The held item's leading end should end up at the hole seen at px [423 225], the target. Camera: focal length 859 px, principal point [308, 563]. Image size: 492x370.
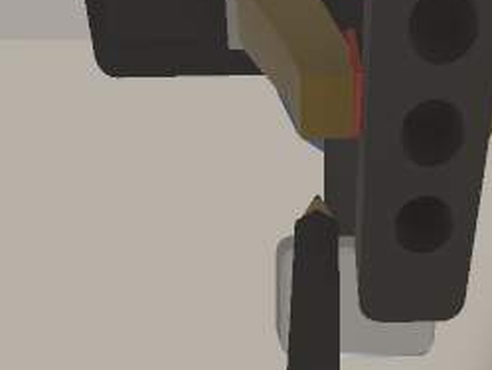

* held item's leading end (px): [317, 196]
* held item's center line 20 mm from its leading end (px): [316, 260]
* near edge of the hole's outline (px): [421, 196]
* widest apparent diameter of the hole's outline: 62 px
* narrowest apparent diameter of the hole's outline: 55 px
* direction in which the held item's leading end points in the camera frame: [0.02, -0.76, 0.64]
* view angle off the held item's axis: 27°
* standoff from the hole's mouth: 2.9 mm
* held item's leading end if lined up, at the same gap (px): [424, 233]
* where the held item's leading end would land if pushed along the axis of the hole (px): [317, 189]
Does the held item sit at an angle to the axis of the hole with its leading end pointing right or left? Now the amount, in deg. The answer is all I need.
1° right
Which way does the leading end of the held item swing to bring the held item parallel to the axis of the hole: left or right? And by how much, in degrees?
1° left
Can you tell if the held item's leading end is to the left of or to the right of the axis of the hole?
left
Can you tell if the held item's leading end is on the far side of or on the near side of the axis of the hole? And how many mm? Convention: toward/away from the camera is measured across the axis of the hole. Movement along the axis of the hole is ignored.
9.3 mm to the near side
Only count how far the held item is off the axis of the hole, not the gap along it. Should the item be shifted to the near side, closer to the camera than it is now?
No
